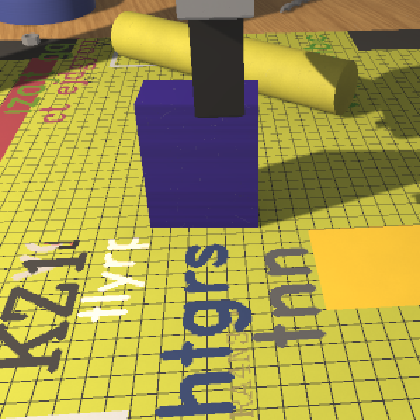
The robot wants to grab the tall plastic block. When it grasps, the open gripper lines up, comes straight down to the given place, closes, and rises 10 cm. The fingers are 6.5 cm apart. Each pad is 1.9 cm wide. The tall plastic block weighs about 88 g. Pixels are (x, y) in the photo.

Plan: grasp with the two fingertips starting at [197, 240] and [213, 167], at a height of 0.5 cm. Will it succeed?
Yes
